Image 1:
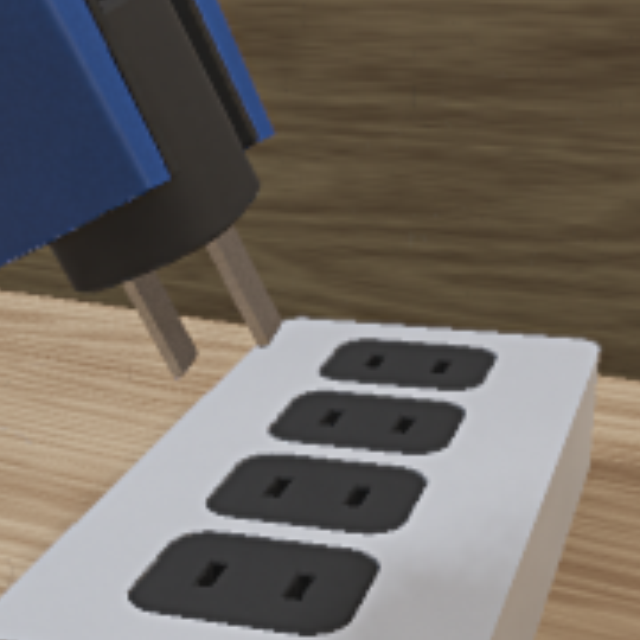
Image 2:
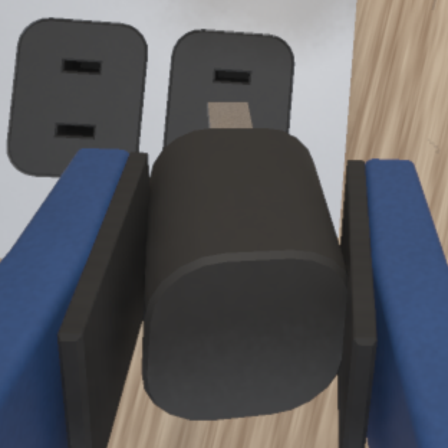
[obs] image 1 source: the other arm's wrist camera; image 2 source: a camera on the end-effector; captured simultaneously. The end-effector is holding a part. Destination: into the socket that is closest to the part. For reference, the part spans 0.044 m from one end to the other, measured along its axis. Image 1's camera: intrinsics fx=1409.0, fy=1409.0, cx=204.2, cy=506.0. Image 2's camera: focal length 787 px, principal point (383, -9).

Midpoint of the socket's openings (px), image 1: (254, 579)
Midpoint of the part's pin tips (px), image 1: (229, 352)
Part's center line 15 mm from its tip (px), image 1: (174, 249)
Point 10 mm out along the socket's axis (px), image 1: (252, 513)
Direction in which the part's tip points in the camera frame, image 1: [0.46, 0.81, 0.37]
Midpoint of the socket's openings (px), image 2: (229, 107)
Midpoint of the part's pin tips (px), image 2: (224, 139)
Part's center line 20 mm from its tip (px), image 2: (233, 213)
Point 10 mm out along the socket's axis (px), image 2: (228, 112)
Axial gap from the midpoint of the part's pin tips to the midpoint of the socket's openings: 32.5 mm
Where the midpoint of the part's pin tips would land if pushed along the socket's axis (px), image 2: (229, 119)
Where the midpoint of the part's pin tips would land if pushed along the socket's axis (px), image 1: (237, 577)
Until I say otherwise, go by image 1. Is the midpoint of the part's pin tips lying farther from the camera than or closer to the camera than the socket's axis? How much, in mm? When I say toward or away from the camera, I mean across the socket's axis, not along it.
0.6 mm farther
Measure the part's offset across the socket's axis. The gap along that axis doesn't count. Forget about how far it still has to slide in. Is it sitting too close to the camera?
No
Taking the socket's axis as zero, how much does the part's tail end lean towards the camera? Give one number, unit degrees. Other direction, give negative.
-1
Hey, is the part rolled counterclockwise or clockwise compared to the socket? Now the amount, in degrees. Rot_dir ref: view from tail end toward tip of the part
1 degree counterclockwise
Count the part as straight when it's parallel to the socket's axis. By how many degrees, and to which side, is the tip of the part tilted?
25° to the right
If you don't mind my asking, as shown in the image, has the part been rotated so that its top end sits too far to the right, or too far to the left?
Its top end sits 25° too far to the left.
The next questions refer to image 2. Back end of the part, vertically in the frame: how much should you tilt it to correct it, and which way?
24°, up
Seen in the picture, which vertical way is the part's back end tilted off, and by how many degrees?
Down, 24°
